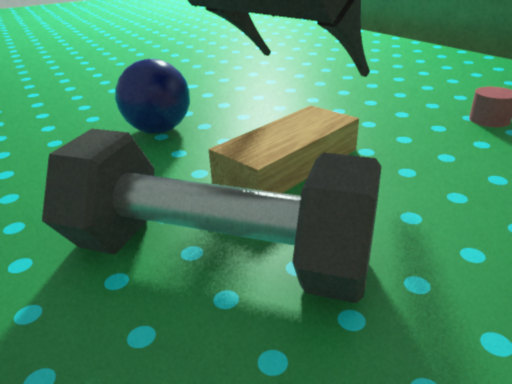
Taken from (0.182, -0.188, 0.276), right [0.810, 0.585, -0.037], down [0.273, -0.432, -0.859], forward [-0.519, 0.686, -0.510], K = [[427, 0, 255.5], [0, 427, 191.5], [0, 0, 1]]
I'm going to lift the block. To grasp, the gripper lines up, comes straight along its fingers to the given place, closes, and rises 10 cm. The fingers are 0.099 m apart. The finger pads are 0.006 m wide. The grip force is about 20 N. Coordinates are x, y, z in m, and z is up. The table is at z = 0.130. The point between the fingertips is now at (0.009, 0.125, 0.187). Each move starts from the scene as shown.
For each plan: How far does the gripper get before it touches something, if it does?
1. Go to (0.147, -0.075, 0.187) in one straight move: All the way
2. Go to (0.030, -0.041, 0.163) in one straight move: About 0.150 m
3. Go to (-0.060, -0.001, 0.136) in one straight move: About 0.069 m
